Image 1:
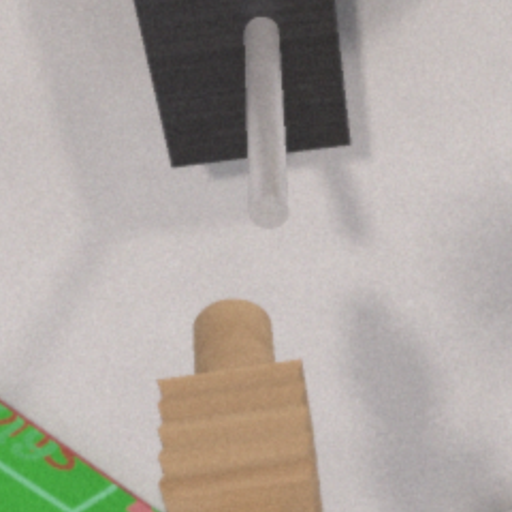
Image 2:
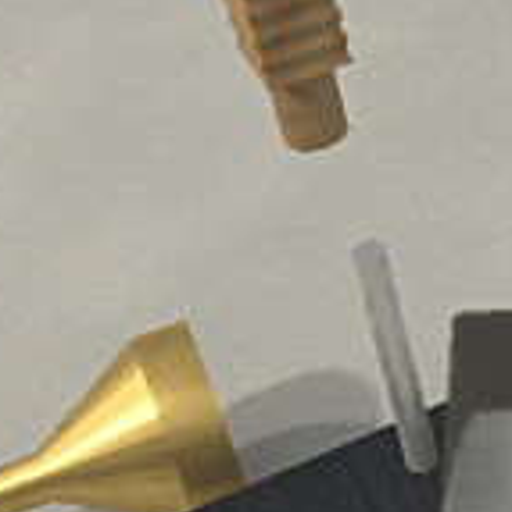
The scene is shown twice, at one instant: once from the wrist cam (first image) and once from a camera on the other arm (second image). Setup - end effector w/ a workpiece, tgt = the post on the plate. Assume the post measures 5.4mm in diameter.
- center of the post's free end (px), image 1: (269, 212)
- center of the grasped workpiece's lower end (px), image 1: (232, 327)
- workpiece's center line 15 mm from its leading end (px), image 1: (238, 416)
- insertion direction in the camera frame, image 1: [-0.04, -0.73, 0.68]
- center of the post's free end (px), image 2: (368, 251)
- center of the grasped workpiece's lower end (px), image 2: (316, 134)
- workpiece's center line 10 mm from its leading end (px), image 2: (300, 76)
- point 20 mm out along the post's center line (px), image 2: (341, 148)
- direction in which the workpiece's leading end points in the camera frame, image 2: [0.12, 0.84, 0.53]
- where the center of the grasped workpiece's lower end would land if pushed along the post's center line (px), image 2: (354, 276)
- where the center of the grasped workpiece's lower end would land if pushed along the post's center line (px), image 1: (230, 193)

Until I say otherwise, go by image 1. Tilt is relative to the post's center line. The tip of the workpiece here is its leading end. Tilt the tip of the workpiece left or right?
Right

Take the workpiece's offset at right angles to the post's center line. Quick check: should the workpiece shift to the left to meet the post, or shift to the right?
It should shift to the right.

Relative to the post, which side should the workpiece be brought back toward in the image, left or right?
Right

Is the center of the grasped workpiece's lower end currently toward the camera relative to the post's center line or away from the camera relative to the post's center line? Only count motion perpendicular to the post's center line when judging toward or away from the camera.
toward

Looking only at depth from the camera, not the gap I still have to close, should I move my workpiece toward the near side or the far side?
Toward the far side.

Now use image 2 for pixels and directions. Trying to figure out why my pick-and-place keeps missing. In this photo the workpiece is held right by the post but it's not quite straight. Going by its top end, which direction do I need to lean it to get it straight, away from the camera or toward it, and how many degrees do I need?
Toward the camera, 2°

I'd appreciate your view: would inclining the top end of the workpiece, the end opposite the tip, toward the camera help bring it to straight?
Yes
